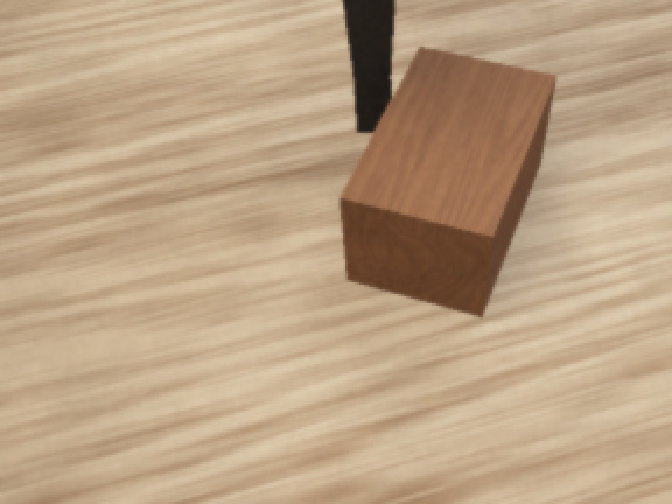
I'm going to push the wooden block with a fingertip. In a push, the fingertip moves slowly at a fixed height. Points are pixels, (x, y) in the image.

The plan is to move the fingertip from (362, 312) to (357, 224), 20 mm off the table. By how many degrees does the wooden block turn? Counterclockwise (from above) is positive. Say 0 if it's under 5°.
-19

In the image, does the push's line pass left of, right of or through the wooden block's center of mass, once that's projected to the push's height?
Left of it

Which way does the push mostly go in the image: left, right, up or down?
up
